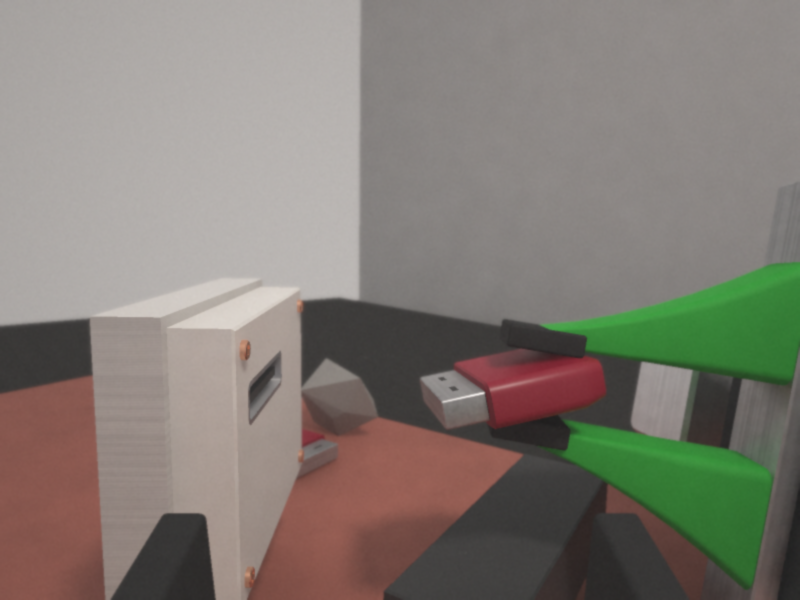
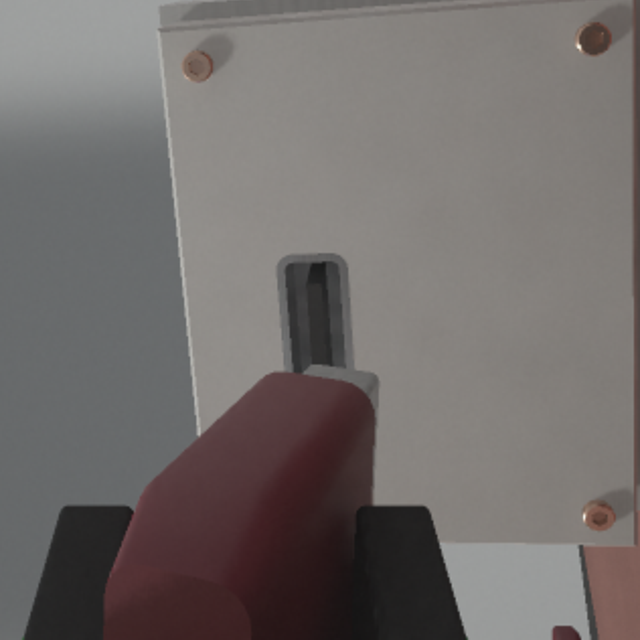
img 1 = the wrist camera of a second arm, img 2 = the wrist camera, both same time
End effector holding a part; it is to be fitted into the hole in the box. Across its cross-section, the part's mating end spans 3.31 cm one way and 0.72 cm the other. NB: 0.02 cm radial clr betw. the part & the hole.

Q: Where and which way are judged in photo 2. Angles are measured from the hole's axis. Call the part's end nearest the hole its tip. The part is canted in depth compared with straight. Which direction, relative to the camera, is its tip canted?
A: Away from the camera

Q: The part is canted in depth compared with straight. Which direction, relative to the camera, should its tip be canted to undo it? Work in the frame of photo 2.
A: Toward the camera

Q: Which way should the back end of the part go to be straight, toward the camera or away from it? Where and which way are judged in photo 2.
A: Away from the camera, by 6°.

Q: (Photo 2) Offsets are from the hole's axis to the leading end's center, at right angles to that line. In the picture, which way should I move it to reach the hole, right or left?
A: left

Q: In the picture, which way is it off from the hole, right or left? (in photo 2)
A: right

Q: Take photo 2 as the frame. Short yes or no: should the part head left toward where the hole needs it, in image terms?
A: Yes

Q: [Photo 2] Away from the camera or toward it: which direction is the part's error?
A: Toward the camera.

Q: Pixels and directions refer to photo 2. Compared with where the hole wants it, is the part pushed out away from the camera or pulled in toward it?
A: Pulled in

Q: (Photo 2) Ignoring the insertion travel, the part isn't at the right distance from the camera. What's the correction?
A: Move it farther from the camera.

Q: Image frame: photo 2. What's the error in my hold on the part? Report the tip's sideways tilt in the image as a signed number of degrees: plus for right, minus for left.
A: 12°

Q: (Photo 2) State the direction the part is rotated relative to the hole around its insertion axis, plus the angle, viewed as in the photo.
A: clockwise, 5°

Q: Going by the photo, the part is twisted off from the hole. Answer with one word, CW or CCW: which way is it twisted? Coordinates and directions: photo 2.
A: CW
